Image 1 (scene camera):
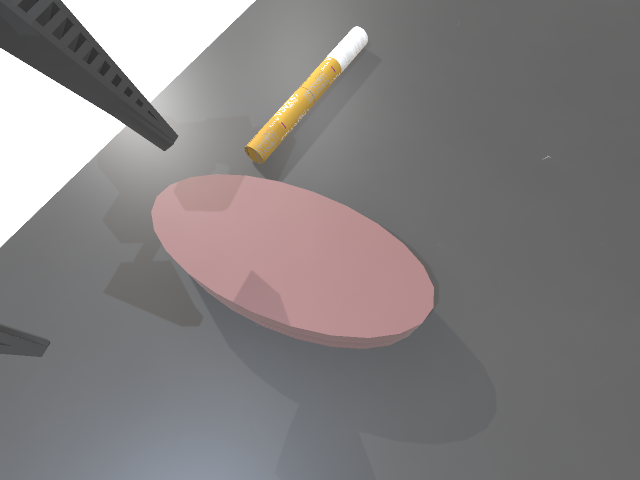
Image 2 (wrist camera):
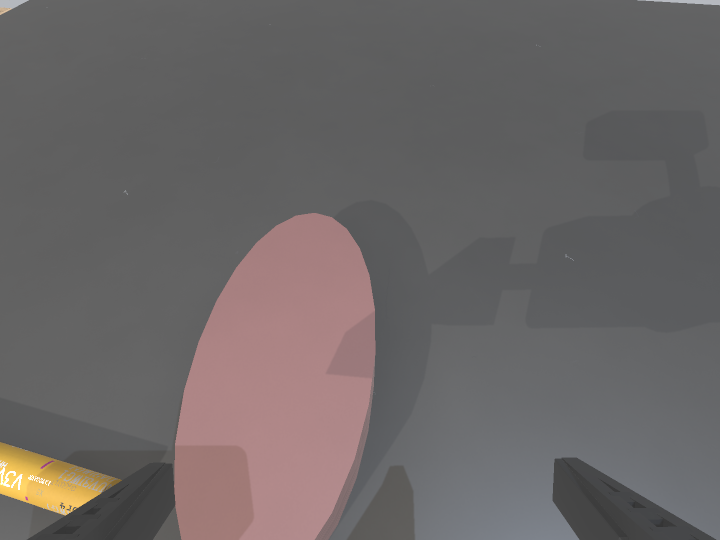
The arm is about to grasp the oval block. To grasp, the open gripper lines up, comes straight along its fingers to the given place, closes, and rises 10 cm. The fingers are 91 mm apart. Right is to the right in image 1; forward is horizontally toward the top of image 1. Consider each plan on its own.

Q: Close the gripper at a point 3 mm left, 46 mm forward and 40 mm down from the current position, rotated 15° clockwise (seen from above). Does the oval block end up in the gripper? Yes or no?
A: No

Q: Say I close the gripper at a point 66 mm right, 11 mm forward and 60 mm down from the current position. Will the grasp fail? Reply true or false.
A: false

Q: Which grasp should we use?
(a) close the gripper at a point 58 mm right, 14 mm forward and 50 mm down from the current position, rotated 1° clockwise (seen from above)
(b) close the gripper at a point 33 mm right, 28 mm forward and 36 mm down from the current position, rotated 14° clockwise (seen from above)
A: (a)

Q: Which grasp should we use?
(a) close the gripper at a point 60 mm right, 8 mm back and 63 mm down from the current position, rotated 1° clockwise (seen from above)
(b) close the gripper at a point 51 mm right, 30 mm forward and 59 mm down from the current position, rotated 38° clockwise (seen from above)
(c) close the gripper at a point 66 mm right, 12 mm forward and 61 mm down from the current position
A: (c)

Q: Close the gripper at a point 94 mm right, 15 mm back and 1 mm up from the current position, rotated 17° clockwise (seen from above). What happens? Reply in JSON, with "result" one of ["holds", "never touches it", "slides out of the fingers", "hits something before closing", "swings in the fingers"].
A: {"result": "never touches it"}

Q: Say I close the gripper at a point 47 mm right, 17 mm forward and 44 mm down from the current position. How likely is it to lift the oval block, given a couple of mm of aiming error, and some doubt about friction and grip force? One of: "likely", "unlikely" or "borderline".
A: likely

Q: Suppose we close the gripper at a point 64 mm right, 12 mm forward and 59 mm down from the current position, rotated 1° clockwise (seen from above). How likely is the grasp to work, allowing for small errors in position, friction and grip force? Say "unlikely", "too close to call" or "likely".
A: likely
